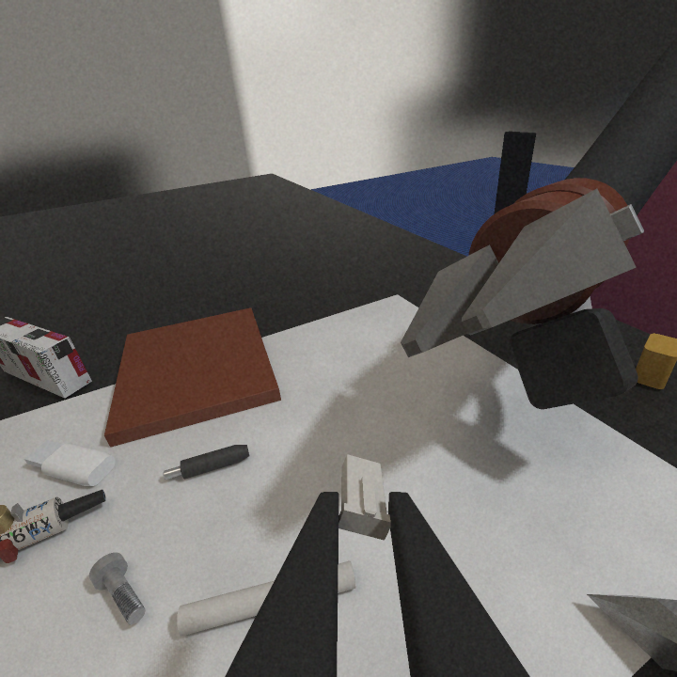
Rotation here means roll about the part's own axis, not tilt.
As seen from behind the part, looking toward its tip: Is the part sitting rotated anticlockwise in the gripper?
No

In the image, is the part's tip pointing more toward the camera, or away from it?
Away
